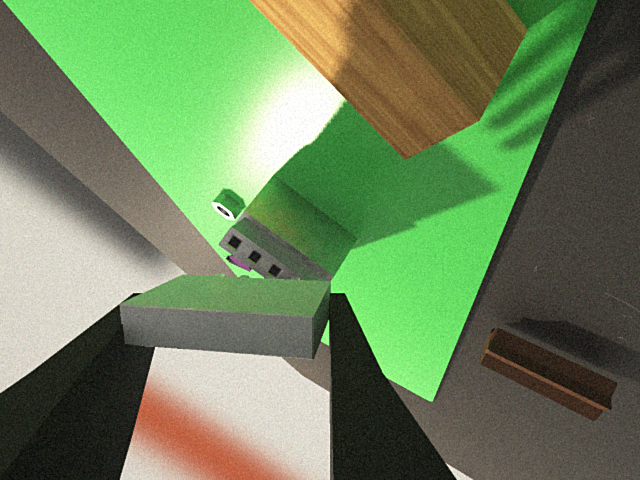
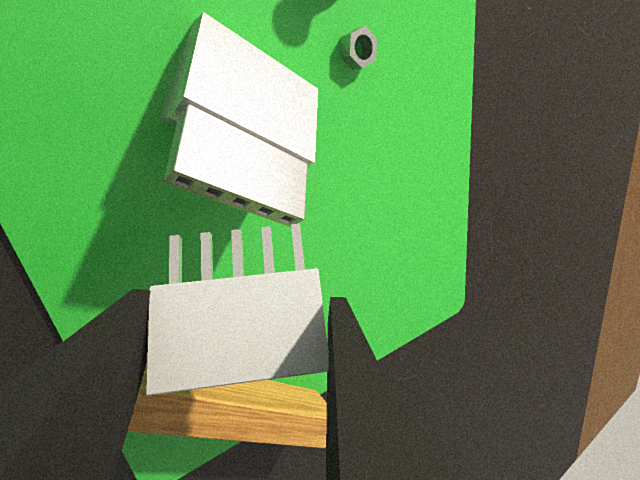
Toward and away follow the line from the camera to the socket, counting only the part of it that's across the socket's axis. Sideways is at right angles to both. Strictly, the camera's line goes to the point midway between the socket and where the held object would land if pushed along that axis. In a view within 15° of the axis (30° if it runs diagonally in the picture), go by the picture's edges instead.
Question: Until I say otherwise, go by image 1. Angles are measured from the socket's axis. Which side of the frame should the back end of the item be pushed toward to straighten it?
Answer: Right
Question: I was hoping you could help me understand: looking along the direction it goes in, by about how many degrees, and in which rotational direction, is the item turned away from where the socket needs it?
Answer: 37.4° counterclockwise
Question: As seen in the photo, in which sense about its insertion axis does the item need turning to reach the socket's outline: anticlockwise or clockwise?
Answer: clockwise
